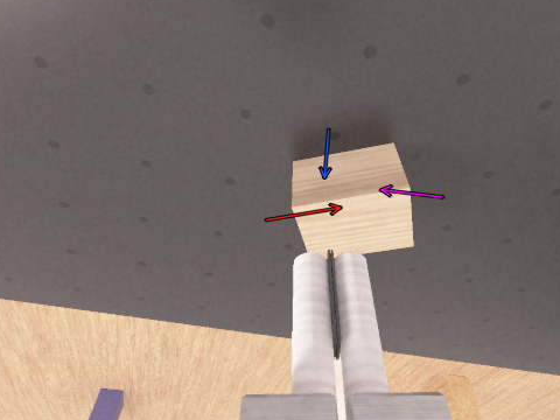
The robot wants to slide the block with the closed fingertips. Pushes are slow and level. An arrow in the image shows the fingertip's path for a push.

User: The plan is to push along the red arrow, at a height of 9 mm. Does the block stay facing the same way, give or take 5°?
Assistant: No

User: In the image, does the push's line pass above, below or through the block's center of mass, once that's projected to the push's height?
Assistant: Below it

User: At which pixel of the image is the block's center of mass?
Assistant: (351, 202)

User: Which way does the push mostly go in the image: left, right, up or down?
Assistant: right

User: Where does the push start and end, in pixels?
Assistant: From (266, 220) to (340, 207)
